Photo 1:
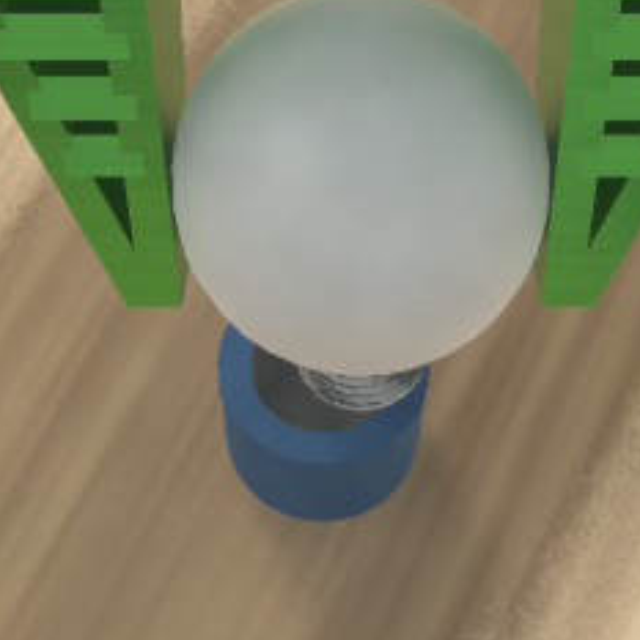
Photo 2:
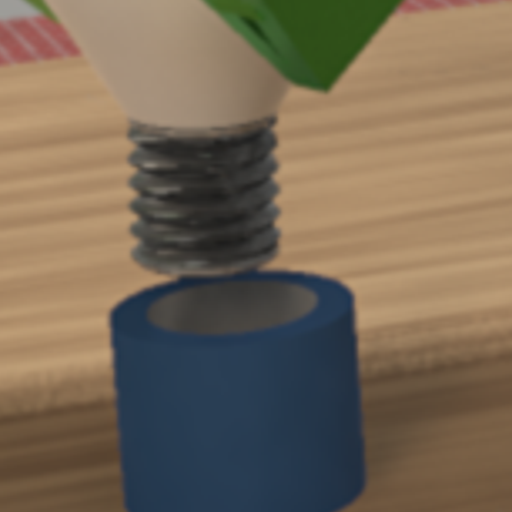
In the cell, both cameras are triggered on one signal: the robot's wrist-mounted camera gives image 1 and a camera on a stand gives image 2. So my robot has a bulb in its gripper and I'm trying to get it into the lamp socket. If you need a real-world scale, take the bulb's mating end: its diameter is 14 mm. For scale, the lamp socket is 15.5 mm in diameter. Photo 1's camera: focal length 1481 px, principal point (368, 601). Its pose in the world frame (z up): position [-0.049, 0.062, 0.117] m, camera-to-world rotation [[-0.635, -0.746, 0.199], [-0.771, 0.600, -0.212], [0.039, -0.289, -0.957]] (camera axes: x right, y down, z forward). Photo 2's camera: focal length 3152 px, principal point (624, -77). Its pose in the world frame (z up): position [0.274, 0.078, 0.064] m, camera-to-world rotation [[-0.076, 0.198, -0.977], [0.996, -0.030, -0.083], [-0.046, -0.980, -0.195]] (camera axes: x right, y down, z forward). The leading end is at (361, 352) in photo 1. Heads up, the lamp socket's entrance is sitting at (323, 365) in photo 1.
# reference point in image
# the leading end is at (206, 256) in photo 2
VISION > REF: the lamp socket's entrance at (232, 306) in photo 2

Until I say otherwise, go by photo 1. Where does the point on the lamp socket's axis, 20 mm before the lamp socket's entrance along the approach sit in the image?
(326, 269)
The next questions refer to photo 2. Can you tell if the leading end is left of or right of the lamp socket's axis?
Left
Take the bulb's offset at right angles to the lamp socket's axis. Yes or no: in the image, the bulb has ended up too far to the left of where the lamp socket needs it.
Yes
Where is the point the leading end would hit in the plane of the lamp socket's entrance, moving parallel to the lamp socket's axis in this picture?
(209, 297)
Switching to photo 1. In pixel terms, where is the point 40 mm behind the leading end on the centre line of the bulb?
(360, 130)
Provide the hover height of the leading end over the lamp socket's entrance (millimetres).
4 mm
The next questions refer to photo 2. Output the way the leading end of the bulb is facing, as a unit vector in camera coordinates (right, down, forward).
[0.00, 0.98, 0.20]
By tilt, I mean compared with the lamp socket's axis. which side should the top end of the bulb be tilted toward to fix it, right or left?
left
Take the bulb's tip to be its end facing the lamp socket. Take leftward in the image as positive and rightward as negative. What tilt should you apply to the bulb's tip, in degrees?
-2°
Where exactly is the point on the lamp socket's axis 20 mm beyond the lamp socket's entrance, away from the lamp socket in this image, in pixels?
(216, 93)
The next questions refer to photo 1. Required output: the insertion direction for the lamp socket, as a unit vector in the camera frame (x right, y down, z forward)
[-0.04, 0.29, 0.96]
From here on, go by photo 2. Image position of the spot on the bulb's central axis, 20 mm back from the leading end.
(200, 44)
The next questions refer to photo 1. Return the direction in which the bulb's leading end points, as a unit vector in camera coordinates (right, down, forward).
[0.00, 0.26, 0.97]
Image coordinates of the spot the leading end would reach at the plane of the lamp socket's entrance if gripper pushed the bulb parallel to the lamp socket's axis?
(359, 369)
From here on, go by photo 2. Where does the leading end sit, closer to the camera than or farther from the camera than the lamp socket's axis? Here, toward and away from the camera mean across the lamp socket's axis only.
Farther
